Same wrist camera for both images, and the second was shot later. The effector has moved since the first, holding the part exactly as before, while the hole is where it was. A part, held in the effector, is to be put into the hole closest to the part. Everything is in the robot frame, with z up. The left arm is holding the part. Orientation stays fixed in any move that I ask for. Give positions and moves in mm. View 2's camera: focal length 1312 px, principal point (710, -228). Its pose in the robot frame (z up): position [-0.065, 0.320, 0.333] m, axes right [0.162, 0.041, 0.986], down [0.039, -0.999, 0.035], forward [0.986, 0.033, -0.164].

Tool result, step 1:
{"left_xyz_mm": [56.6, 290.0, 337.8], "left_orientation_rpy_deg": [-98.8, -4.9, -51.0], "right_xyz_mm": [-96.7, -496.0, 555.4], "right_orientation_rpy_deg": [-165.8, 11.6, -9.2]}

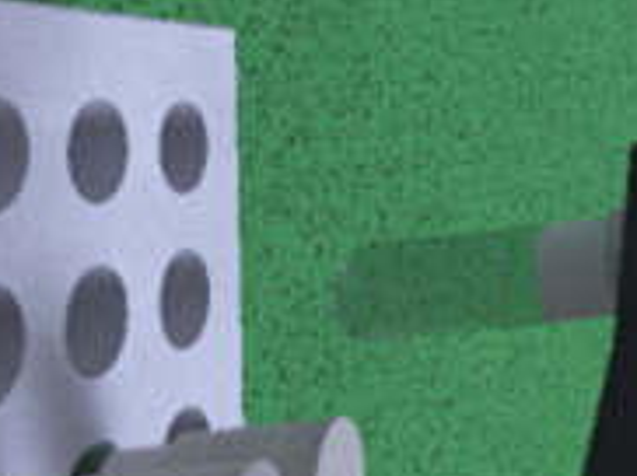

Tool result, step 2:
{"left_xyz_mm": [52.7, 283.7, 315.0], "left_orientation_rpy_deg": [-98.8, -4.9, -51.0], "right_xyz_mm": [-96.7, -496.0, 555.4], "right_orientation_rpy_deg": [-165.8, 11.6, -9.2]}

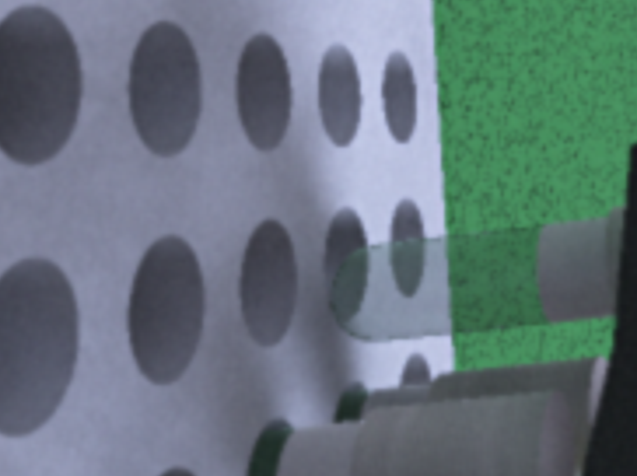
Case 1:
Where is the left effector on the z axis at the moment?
315.0
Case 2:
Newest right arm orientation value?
[-165.8, 11.6, -9.2]
